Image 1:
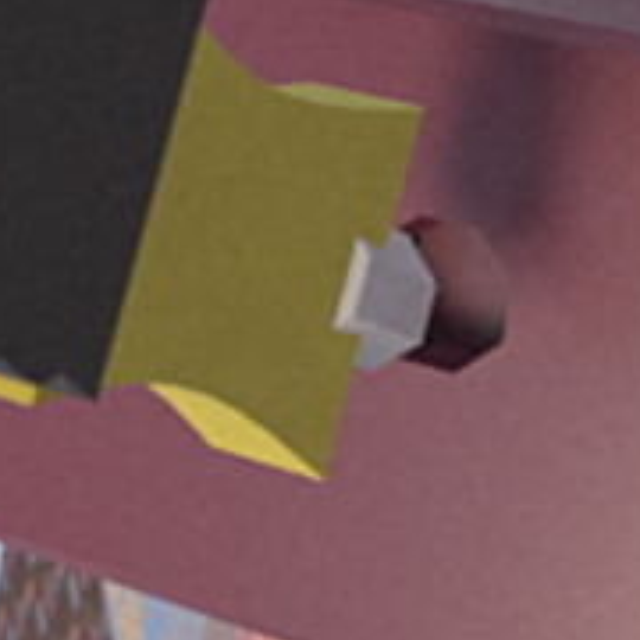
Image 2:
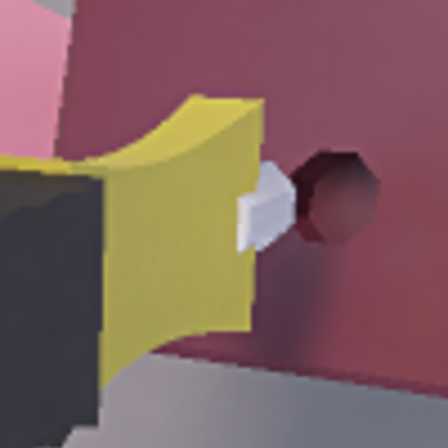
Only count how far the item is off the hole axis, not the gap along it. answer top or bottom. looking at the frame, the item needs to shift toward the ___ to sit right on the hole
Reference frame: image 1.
bottom

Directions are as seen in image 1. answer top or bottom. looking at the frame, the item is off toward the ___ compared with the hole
top

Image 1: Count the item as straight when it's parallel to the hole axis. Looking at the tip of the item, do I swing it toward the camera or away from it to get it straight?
Toward

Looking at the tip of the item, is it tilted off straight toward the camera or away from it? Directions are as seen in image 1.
Away

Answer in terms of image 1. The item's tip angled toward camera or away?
away

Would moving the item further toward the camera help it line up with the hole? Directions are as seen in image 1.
No

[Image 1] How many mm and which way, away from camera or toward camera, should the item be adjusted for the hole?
2.2 mm away from the camera.

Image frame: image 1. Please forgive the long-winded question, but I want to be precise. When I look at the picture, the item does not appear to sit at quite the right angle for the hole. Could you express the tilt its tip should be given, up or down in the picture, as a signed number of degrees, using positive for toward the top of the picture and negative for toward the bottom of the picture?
+13°

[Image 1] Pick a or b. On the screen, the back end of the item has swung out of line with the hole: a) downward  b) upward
b
